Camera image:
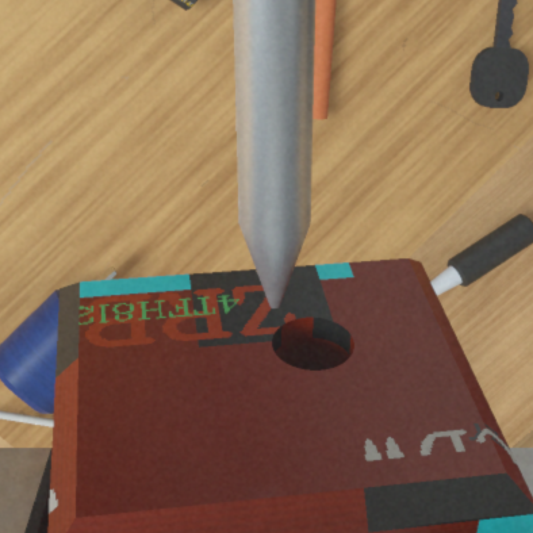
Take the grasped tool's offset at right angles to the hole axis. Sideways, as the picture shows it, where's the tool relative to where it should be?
Too far left
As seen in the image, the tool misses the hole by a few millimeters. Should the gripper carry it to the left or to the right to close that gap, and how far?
To the right, 3.0 mm
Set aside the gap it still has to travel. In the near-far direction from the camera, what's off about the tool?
It's too near the camera.
